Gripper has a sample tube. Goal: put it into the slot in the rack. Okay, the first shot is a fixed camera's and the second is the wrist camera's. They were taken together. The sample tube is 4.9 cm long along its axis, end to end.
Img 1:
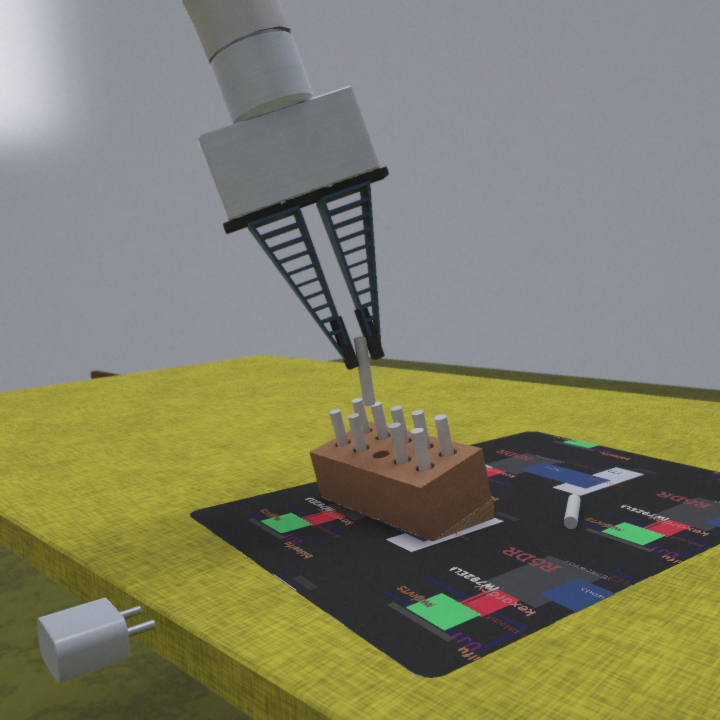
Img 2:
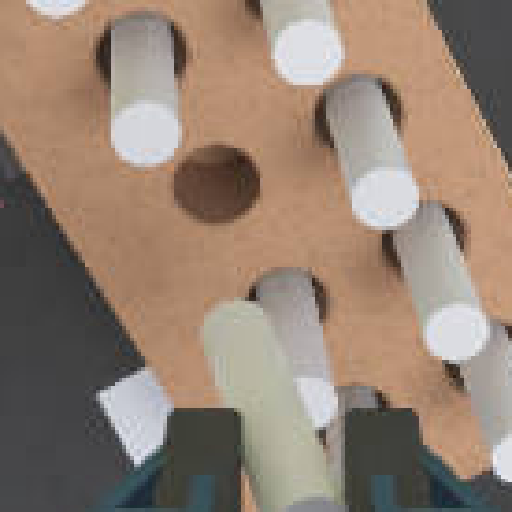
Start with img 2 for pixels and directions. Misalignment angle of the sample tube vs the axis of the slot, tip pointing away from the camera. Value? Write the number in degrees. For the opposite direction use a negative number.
4

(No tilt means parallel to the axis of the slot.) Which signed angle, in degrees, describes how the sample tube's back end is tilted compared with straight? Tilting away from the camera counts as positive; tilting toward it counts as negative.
-4°

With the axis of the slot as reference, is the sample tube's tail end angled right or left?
right
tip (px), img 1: [369, 404]
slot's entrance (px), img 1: [381, 453]
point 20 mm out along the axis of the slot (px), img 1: [375, 429]
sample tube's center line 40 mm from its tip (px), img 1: [361, 350]
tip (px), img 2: [234, 328]
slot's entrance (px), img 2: [217, 187]
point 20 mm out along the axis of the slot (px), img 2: [225, 250]
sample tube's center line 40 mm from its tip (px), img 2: [295, 489]
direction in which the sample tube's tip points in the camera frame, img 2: [-0.19, -0.33, 0.93]
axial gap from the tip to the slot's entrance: 39.9 mm
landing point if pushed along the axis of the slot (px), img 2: [217, 192]
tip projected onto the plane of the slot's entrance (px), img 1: [381, 454]
